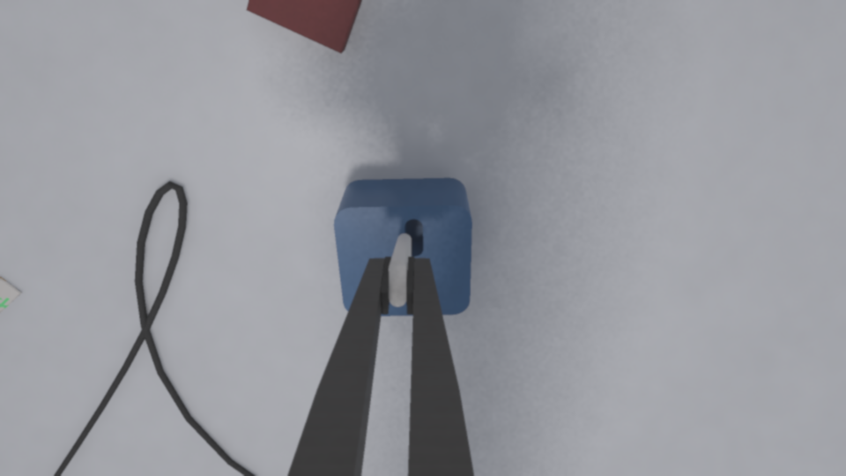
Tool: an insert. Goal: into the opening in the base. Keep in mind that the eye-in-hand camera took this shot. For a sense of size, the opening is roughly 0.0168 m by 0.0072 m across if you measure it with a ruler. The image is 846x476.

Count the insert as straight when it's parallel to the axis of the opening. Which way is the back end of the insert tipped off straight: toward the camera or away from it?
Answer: The back end is tipped toward the camera.
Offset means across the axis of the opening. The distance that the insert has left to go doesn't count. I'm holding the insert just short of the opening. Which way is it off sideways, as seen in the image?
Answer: Left.
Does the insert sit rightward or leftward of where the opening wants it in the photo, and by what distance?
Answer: Leftward, 3.5 mm
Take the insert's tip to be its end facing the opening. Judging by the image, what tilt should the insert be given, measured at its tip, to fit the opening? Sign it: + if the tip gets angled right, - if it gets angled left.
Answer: -2°
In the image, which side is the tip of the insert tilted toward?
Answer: Right
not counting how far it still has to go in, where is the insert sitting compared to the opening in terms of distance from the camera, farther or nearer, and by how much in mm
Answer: farther, 4.6 mm
